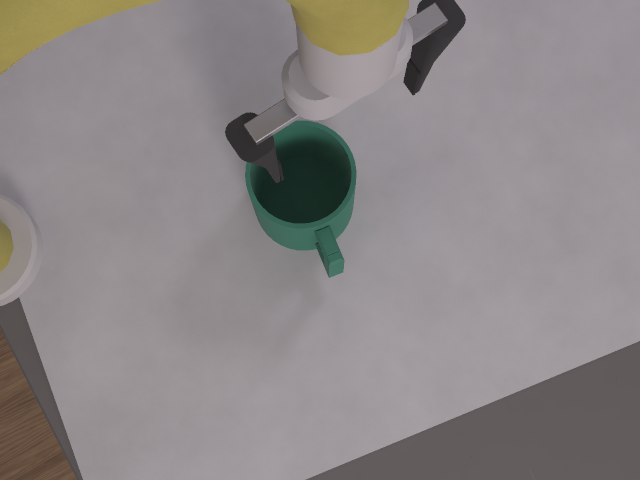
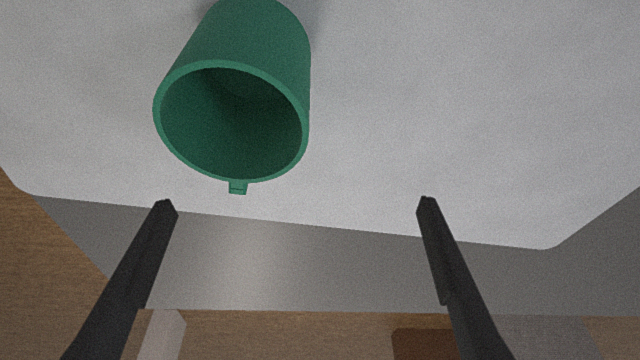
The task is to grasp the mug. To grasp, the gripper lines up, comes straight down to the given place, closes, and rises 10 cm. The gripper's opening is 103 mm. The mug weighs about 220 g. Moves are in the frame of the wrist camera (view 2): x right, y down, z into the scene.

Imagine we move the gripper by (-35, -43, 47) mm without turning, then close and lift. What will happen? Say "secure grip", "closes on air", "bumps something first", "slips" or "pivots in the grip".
secure grip

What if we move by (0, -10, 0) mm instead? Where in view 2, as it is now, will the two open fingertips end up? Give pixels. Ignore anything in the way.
(174, 183) and (417, 180)

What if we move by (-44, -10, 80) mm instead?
(164, 181) and (317, 179)

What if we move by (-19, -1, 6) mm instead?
(137, 203) and (370, 201)

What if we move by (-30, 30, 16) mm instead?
(128, 267) and (344, 264)

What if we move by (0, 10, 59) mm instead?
(219, 214) and (387, 212)

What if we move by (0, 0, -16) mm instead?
(155, 210) and (430, 207)

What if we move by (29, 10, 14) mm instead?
(250, 226) and (470, 223)

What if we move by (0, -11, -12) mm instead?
(160, 181) and (427, 178)
